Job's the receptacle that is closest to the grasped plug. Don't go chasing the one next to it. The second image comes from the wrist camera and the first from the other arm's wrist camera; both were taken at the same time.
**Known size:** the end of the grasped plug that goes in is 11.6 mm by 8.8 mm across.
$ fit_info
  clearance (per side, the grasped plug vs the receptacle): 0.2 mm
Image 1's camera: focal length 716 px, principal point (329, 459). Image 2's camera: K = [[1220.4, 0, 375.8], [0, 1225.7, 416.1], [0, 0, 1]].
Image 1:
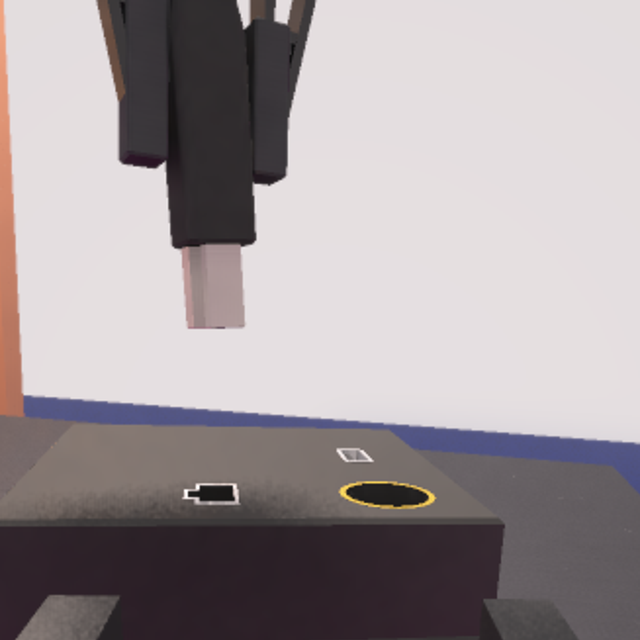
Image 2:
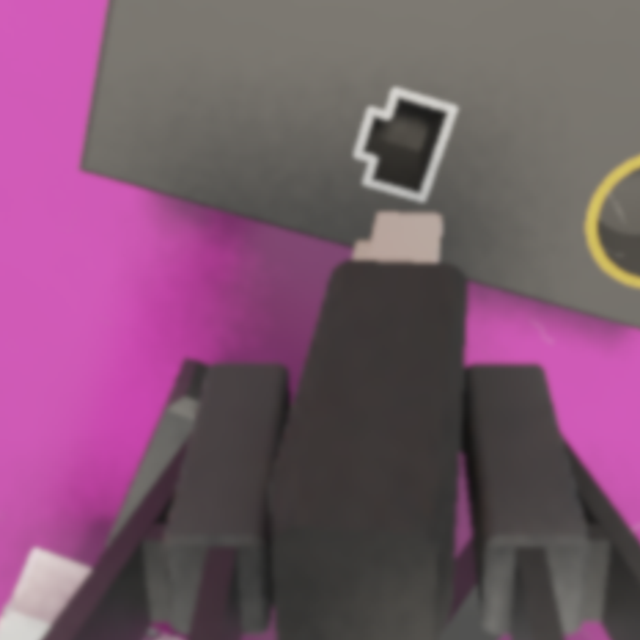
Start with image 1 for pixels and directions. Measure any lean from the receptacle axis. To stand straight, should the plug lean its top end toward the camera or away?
toward

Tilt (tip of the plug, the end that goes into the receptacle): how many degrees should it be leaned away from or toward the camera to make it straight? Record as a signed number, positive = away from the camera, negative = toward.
2.0°

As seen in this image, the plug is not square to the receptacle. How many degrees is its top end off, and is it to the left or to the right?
4.6 degrees, to the left
